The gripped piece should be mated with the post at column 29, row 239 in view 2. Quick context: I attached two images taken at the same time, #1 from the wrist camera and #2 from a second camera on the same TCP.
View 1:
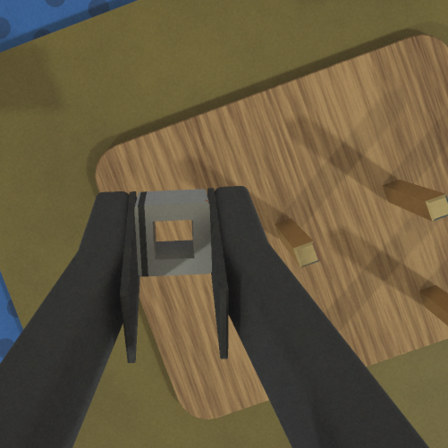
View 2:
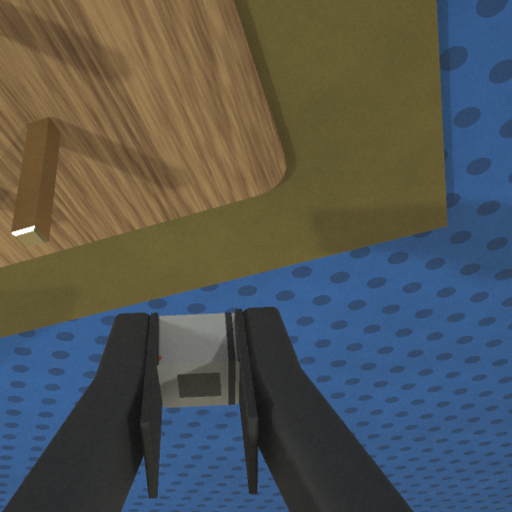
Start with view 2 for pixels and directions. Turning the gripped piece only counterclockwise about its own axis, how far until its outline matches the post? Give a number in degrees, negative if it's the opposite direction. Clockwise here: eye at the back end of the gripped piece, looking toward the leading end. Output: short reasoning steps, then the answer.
Across its leading end, its midline runs from (160, 338) to (235, 335)
Matched to the post, that would run from (163, 345) to (233, 328)
So it's rolled about 18° clockwise
Answer: 18

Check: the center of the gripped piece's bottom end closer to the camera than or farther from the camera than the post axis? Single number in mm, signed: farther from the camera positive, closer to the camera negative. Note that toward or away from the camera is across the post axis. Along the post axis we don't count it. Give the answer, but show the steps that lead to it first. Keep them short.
View 2: leading end at (197, 336), post at (29, 239)
View 1: leading end at (173, 223), post at (307, 255)
Let g be the gap along the axis, d the offset away from view 2's camera, and s the offset to the right in view 2
s ≈ 41.0 mm
In view 2 it looks 17.9 mm out along the axis: 0.78 g + 0.62 d - 0.1 s = 17.9
In view 1 it looks -27.9 mm out along the axis: 0.3 g - 0.66 d - 0.69 s = -27.9
Solving: g = 21.1 mm, d = 9.0 mm
Answer: 9.0

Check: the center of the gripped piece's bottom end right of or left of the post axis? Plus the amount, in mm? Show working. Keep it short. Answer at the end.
Leading end at (197, 336), post at (29, 239)
Gap along the axis ≈ 21.2 mm
Pushed straight on, it lands at (193, 267)
Its miss has a component of 164.1 px right
Scale that way ≈ 4.0 px/mm
Offset = 164.1 / 4.0 = 41.0 mm
Answer: Right, 41.0 mm

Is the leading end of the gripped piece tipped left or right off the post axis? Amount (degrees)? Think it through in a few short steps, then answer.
Leading end at (197, 336)
10 mm back along its center line: (199, 371)
If it were straight, that would be at (200, 373)
The difference has a component of 1.7 px left
At about 4.26 px/mm, that's 1.7 / 4.26 = 0.4 mm
Its back end leans asin(0.4 / 10) = 2° that way, so its leading end points right
Answer: Right, 2°

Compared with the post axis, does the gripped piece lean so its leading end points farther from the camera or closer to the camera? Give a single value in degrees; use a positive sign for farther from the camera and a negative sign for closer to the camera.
6
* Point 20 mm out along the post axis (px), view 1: (322, 273)
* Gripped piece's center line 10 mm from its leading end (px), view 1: (173, 235)
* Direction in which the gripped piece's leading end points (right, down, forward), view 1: [-0.01, -0.18, 0.98]
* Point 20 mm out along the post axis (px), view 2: (20, 308)
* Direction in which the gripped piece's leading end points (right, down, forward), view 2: [-0.03, -0.73, 0.68]
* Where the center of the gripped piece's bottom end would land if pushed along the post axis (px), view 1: (175, 210)

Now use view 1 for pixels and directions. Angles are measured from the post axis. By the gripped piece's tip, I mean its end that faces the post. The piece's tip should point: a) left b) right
b
